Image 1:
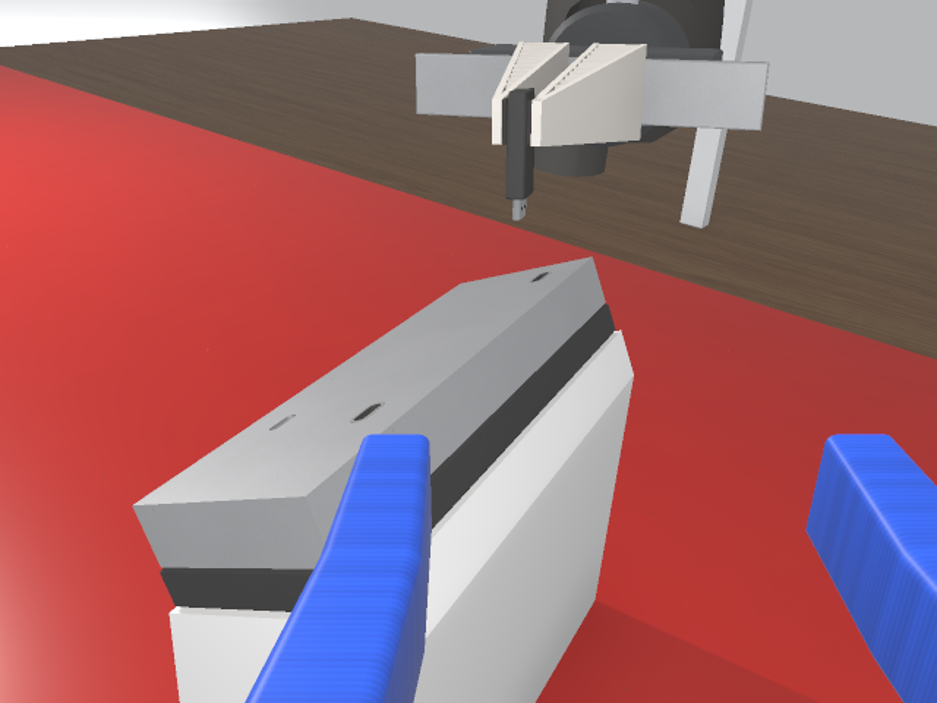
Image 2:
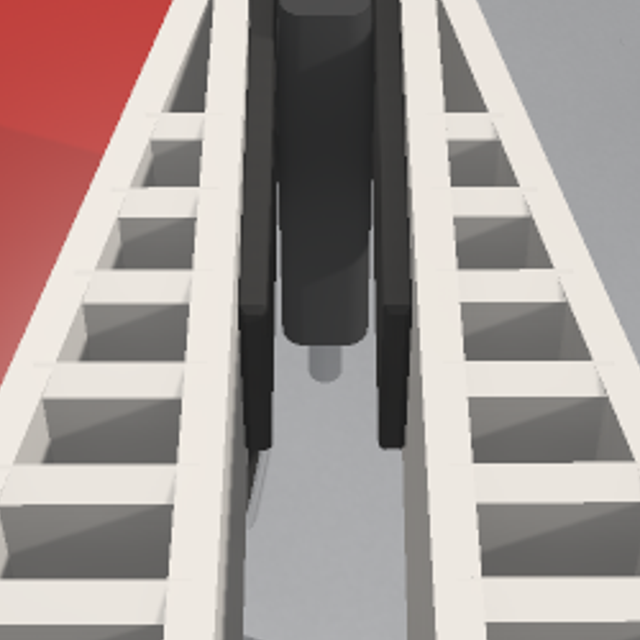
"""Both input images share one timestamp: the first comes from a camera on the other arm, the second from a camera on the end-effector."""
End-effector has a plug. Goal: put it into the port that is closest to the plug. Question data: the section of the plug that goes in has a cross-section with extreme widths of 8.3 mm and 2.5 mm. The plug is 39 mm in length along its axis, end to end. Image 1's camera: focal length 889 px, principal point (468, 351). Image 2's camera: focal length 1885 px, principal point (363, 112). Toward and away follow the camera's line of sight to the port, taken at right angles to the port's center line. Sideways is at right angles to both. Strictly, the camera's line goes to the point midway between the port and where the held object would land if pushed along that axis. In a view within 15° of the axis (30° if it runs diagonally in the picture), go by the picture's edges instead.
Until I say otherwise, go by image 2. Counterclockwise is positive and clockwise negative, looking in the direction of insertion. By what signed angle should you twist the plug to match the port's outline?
-8.8°
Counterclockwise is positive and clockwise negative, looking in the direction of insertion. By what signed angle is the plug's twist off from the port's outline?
+8.8°
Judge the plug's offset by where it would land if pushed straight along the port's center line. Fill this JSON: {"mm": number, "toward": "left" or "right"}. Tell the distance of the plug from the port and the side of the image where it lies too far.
{"mm": 1, "toward": "right"}
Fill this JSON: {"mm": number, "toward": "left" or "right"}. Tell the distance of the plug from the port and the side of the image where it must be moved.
{"mm": 1, "toward": "left"}
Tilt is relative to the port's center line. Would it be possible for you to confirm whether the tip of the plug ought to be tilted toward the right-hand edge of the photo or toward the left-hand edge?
It ought to be tilted toward the left-hand edge.
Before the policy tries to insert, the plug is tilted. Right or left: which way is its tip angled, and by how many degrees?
Right, 17.8 degrees
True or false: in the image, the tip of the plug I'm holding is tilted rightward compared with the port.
True
